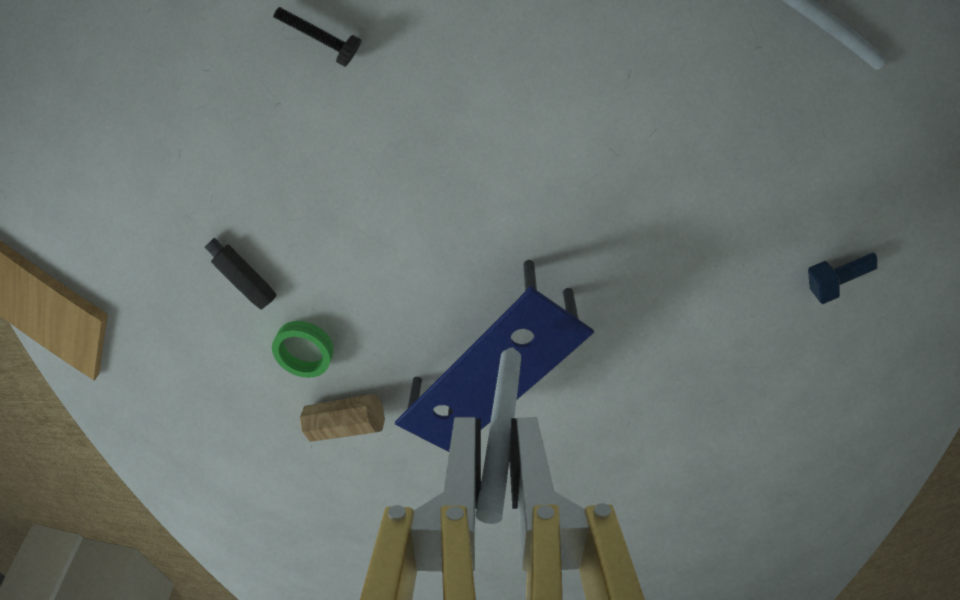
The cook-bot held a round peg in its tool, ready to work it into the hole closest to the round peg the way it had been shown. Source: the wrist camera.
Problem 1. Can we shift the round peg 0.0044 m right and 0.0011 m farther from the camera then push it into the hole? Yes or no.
No. Tilt the round peg's tail end 6° right, pivoting on its tip. Then make that move, and push it straight in.

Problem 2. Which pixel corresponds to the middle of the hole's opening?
(522, 338)

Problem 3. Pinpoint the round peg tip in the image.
(512, 349)

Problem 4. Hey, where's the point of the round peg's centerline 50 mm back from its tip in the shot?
(499, 446)

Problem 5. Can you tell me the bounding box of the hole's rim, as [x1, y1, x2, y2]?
[510, 329, 534, 347]

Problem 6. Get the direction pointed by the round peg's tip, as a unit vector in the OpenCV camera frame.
[0.13, -0.57, 0.81]

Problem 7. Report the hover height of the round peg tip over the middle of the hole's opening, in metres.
0.0078 m

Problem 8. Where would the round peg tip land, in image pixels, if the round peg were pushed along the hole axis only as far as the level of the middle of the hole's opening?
(511, 336)
